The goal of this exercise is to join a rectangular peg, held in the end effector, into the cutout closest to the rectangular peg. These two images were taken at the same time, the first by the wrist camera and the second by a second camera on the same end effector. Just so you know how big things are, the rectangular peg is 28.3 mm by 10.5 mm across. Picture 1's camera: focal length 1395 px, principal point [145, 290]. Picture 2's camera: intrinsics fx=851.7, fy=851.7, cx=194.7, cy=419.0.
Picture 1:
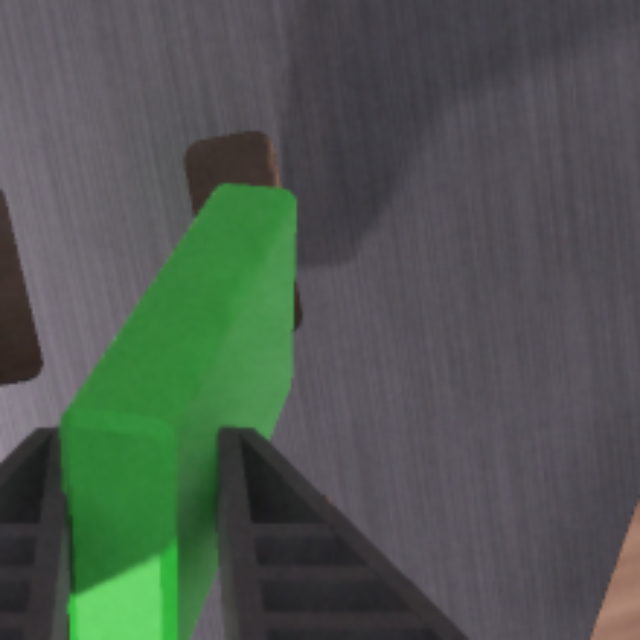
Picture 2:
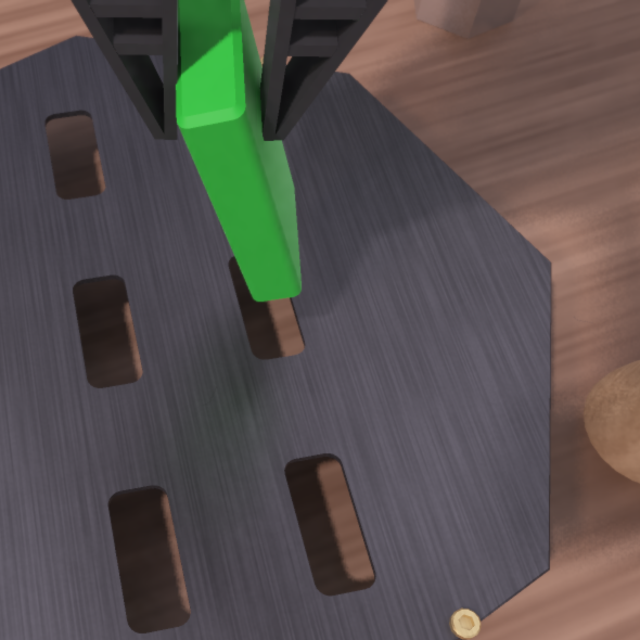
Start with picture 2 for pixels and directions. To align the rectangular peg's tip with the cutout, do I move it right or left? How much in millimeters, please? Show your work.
Tip at [274, 242], cutout at [265, 303]
Gap along the axis ≈ 22.3 mm
Pushed straight in, it lands at [266, 303]
Its miss has a component of 0.6 px right
Scale that way ≈ 4.23 px/mm
Offset = 0.6 / 4.23 = 0.1 mm
Final answer: Left, 0.1 mm

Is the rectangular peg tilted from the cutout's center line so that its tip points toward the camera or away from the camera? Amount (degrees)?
Away, 10°

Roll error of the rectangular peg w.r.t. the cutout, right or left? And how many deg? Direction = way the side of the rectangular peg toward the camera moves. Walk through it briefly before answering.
Across its tip, its midline runs from [255, 245] to [293, 239]
Matched to the cutout, that would run from [256, 248] to [292, 236]
So it's rolled about 11° left
Final answer: Left, 11°

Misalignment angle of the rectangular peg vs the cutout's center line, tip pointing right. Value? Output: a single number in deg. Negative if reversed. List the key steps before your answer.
Tip at [274, 242]
50 mm back along its center line: [220, 82]
If it were straight, that would be at [300, 44]
The difference has a component of 74.8 px left
At about 6.21 px/mm, that's 74.8 / 6.21 = 12.0 mm
Its tail end leans asin(12.0 / 50) = 14° that way, so its tip points right
Final answer: +14
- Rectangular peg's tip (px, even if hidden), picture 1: [254, 288]
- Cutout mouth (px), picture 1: [244, 240]
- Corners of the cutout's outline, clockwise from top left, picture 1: [180, 143], [271, 126], [305, 332], [218, 347]
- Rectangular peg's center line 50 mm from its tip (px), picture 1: [144, 503]
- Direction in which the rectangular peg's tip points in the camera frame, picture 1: [0.28, -0.41, 0.87]
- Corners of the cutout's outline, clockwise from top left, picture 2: [225, 256], [276, 248], [308, 352], [254, 361]
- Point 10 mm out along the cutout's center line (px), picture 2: [269, 277]
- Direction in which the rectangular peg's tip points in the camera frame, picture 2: [0.26, 0.33, 0.91]
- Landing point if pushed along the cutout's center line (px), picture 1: [245, 240]

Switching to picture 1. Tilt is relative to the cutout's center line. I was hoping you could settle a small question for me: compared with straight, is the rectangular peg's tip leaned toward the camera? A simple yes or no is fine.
Yes

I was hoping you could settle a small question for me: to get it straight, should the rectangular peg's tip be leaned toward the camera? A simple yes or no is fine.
No
